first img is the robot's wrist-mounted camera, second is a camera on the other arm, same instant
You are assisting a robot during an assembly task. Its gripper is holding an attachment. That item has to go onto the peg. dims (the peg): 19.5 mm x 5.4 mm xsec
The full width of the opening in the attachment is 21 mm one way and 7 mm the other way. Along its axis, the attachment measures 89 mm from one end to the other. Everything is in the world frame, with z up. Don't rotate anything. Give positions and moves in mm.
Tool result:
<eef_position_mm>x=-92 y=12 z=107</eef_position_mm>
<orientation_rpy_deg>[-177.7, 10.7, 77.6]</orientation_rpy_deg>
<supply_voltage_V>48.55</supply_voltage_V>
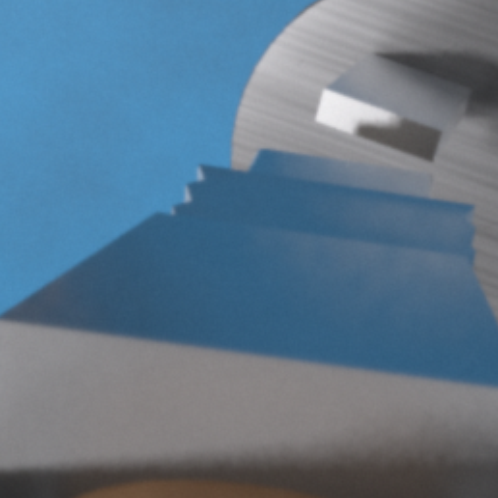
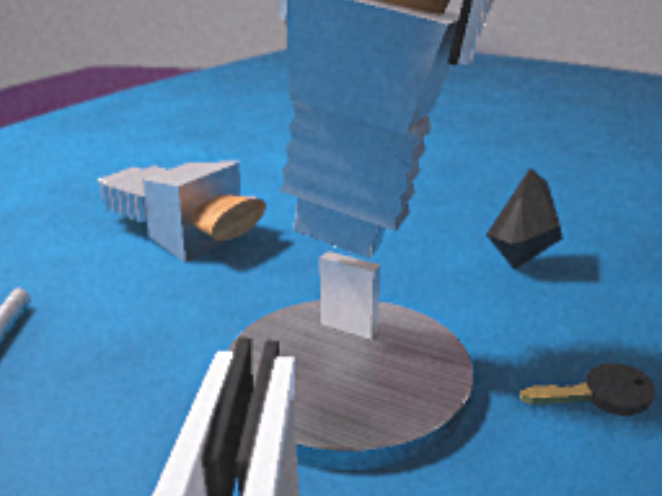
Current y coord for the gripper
12
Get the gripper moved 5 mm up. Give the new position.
x=-92 y=12 z=112
